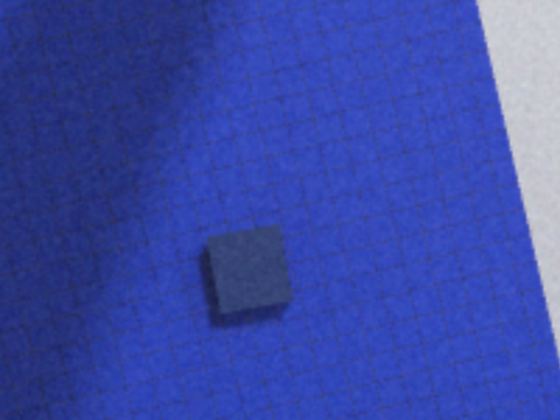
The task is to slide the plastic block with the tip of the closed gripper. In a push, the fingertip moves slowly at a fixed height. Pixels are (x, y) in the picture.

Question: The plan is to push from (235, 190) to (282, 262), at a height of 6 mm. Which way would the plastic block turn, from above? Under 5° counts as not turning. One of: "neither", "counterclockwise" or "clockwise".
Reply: clockwise
